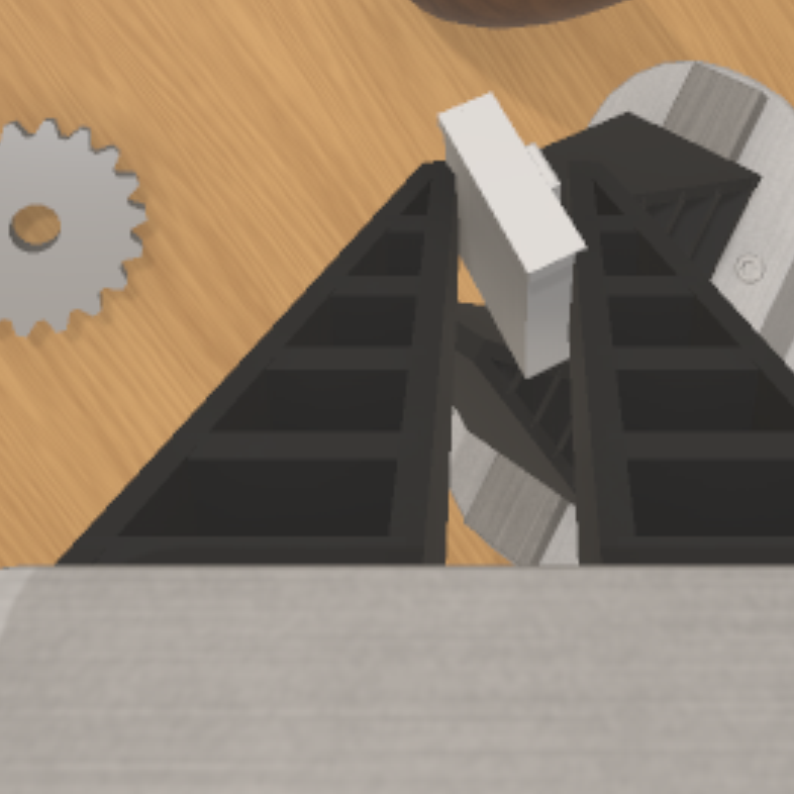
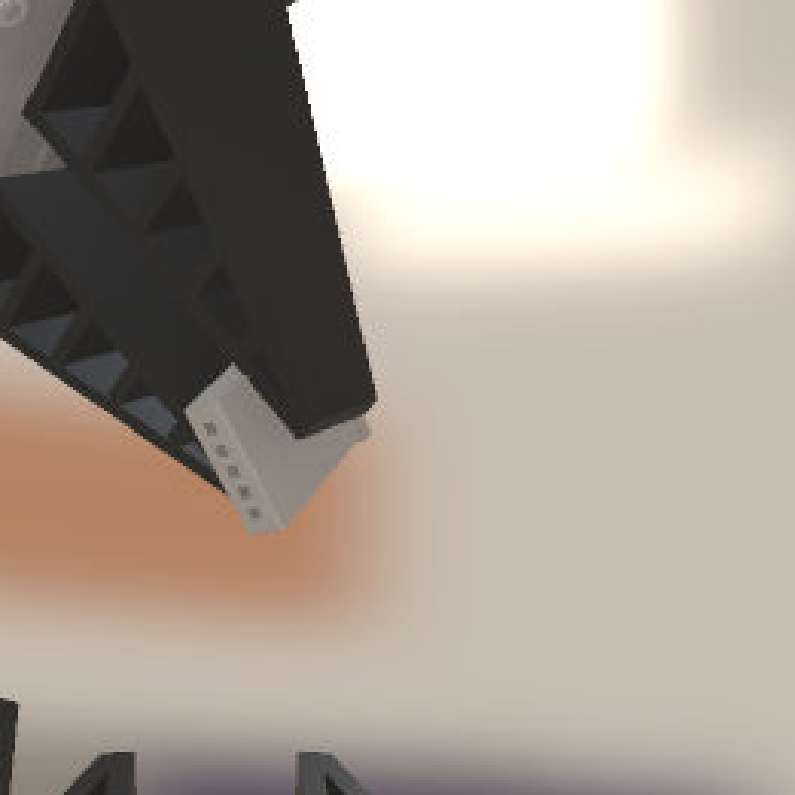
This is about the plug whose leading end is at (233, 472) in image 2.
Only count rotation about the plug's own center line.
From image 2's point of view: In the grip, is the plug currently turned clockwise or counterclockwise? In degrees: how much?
Clockwise, 27°
